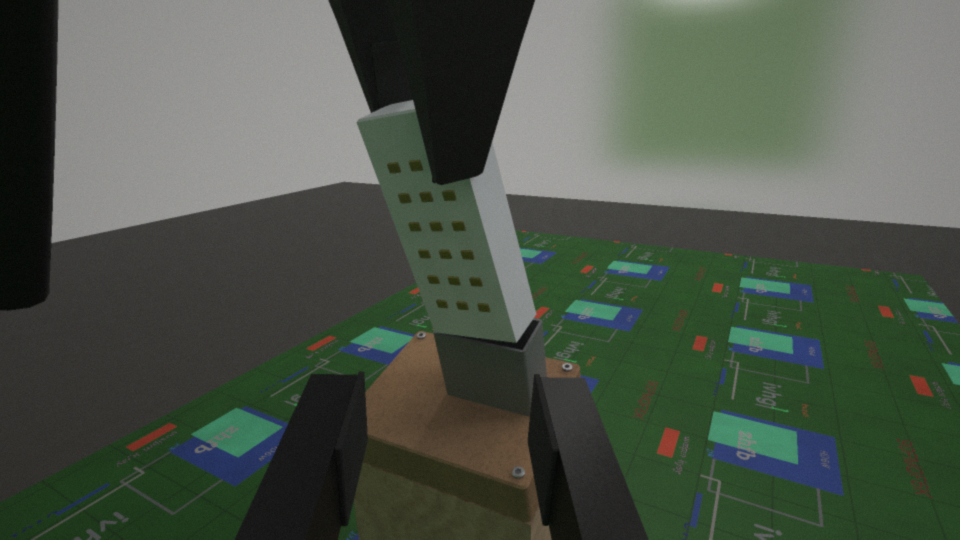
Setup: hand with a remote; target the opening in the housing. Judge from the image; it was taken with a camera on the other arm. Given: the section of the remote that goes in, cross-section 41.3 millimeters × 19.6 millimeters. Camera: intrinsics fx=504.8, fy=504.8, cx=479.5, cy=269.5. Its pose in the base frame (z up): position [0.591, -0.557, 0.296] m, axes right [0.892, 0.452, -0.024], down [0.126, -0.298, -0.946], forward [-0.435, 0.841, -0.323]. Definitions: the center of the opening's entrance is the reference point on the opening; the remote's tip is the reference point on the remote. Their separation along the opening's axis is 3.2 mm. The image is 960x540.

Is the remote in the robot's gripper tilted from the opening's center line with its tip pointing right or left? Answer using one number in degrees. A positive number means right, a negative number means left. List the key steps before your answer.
Tip at (485, 324)
50 mm back along its center line: (452, 221)
If it were straight, that would be at (468, 221)
The difference has a component of 16.0 px left
At about 2.58 px/mm, that's 16.0 / 2.58 = 6.2 mm
Its rear end leans asin(6.2 / 50) = 7° that way, so its tip points right
=> 7
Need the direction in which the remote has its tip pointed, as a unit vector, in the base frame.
[0.14, 0.24, -0.96]
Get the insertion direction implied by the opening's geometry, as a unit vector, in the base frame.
[0.00, 0.24, -0.97]
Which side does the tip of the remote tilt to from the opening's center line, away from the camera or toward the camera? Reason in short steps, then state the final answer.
Tip at (485, 324)
50 mm back along its center line: (452, 221)
If it were straight, that would be at (468, 221)
The difference has a component of 3.9 px away from the camera
At about 1.11 px/mm, that's 3.9 / 1.11 = 3.5 mm
Its rear end leans asin(3.5 / 50) = 4° that way, so its tip points toward the camera
=> toward
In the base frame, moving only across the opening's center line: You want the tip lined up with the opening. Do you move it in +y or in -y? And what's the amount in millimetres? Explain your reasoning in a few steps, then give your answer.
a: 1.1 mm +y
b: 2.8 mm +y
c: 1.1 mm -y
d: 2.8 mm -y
Move right ≈ 0.8 mm, along [0.86, 0.50, 0.12]
Move away from the camera ≈ 2.9 mm, along [-0.51, 0.83, 0.20]
y: 0.8 × 0.5 + 2.9 × 0.83 = 2.8 mm
=> b
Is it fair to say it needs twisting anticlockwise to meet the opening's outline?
Yes
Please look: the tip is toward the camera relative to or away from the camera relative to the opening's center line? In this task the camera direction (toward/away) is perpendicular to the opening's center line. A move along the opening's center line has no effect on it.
toward
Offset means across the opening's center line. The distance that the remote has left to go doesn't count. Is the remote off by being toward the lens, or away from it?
Toward the lens, 2.9 mm.
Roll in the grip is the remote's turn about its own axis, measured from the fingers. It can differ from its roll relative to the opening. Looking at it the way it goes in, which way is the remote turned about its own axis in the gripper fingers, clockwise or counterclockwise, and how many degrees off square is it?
32° counterclockwise
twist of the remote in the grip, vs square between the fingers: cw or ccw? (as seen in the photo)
ccw
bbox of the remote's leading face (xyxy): [437, 309, 534, 342]
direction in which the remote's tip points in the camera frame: [0.26, 0.86, 0.45]
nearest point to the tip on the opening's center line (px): (486, 320)
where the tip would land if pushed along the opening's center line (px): (485, 330)
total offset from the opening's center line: 3.0 mm
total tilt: 8°
